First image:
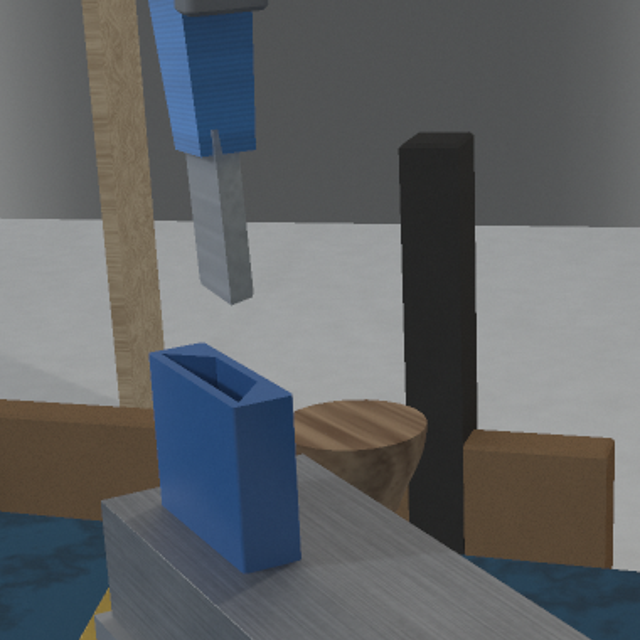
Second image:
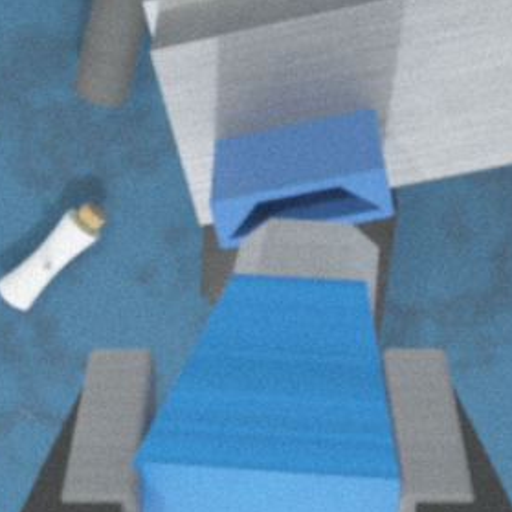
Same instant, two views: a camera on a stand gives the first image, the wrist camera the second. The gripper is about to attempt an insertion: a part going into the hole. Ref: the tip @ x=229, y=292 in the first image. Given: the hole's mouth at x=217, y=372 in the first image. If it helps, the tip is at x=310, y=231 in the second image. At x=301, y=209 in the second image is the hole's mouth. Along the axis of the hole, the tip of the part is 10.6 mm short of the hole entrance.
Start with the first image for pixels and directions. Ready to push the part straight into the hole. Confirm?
No. Tilt the part's rear end 2.3° right and 5.9° toward the camera, pivoting on its tip. Roll it 12.6° counterclockwise, as seen from its rear end. Shift the part 2.3 mm left. Then push it straight in.
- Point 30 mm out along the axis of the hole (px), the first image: x=200, y=138
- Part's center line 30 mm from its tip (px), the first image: x=202, y=47
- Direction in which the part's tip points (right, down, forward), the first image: [0.12, 0.96, 0.25]
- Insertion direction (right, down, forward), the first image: [0.08, 0.93, 0.35]
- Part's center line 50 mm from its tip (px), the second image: x=274, y=450
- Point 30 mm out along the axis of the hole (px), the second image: x=306, y=315
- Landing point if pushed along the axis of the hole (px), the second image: x=308, y=197
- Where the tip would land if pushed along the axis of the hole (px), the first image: x=234, y=373

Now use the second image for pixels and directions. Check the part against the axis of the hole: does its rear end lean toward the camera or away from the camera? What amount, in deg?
Away, 0.7°
